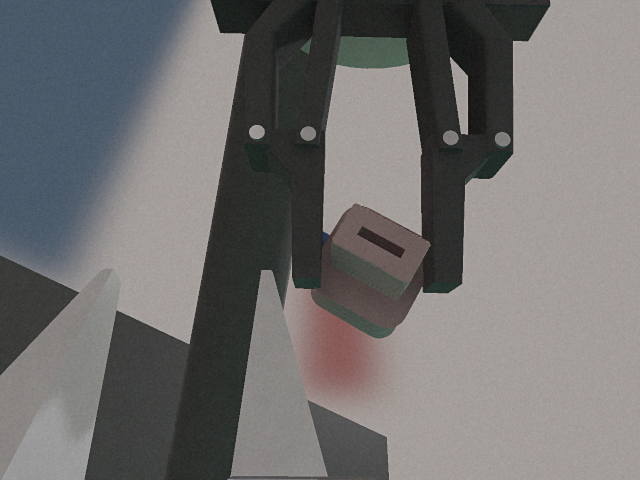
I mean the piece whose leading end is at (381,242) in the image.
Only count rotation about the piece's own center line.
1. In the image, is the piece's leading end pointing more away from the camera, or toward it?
Toward

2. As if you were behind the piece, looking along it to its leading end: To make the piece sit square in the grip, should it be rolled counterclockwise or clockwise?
Clockwise
